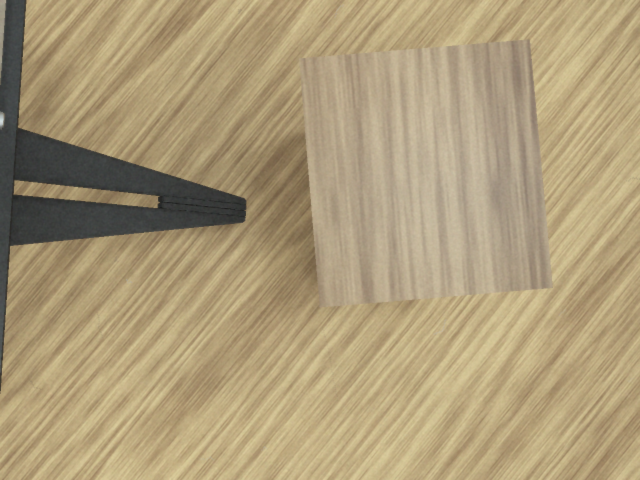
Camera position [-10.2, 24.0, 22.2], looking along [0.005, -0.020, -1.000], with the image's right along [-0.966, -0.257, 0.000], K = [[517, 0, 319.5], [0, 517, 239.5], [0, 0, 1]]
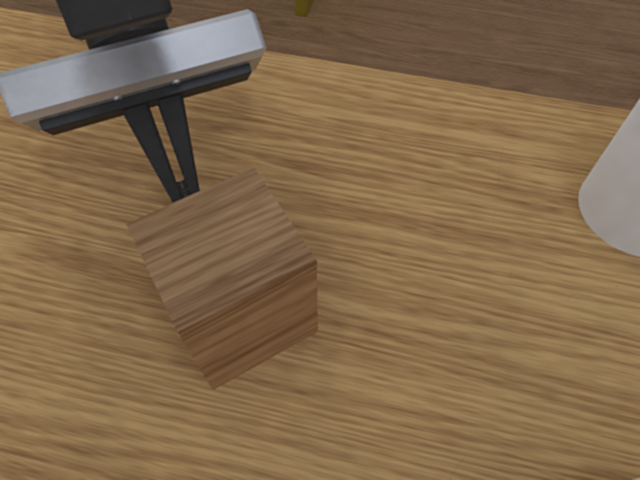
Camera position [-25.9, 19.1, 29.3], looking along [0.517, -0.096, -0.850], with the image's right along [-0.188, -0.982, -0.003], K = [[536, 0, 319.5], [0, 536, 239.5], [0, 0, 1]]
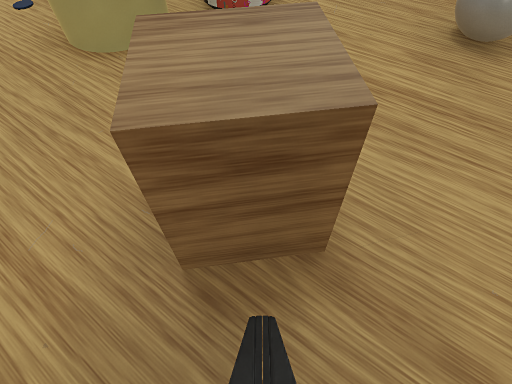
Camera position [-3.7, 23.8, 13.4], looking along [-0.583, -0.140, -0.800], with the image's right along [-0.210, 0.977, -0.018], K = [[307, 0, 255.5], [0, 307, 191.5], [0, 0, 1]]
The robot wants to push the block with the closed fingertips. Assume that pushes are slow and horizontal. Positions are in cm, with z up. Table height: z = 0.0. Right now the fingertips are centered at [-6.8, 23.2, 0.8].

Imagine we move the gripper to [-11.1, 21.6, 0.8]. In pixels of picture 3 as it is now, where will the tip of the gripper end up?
[248, 220]

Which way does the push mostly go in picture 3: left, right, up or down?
up

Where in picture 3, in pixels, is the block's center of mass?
[243, 149]

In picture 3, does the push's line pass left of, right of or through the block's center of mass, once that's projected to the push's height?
Through it

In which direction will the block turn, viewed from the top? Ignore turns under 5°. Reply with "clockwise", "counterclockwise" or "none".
none
